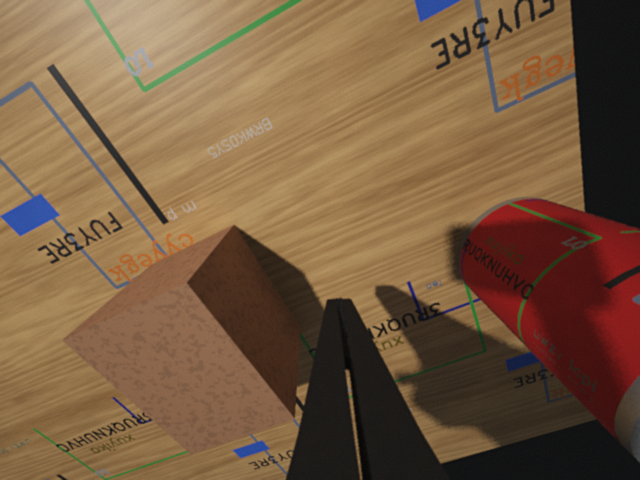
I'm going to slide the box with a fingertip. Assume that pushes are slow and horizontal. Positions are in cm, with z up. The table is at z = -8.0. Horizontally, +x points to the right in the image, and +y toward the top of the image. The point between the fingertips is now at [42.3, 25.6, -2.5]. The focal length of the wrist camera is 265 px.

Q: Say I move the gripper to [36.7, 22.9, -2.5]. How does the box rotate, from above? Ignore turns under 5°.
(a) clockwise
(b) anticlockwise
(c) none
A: c

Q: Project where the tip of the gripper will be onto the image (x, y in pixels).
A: [228, 349]

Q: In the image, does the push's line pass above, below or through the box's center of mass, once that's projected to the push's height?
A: Through it

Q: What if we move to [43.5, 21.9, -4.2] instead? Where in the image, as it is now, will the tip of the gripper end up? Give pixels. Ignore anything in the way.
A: [353, 337]

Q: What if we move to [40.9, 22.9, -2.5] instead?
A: [309, 347]
